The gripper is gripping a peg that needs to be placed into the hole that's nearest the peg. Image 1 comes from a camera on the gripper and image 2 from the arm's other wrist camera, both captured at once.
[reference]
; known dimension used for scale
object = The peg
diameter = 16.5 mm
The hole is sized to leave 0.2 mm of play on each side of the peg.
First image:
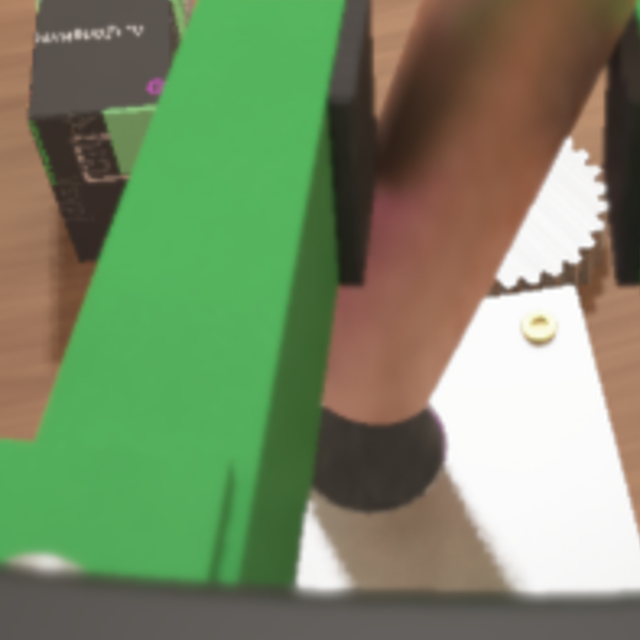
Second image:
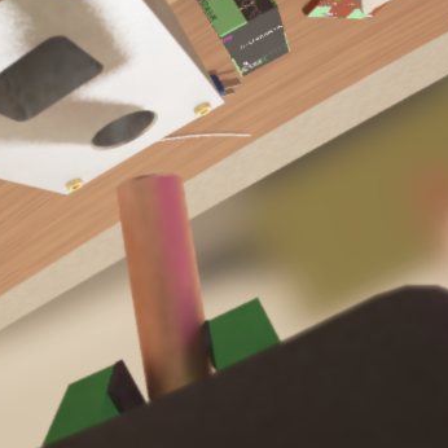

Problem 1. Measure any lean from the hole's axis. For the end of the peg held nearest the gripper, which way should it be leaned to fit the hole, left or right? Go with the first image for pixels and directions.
left
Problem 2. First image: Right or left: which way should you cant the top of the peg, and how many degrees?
Left, 17 degrees
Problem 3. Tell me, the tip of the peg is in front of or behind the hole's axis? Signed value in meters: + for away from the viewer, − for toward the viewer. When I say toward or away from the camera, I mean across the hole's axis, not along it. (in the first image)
0.0036
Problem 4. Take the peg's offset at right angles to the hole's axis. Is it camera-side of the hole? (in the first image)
No.
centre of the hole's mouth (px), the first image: (371, 445)
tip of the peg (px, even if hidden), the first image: (367, 364)
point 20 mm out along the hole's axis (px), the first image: (357, 361)
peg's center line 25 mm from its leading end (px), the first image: (422, 239)
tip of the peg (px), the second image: (148, 181)
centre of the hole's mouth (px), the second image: (124, 130)
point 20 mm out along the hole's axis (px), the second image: (159, 202)
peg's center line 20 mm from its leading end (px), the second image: (161, 262)
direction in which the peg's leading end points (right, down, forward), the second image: [-0.16, -0.99, 0.07]
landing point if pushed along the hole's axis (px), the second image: (126, 135)
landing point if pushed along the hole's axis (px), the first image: (375, 418)
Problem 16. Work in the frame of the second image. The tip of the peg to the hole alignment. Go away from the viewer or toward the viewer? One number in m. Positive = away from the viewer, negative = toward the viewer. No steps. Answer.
-0.0037
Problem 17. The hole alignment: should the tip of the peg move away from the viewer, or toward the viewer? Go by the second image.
toward
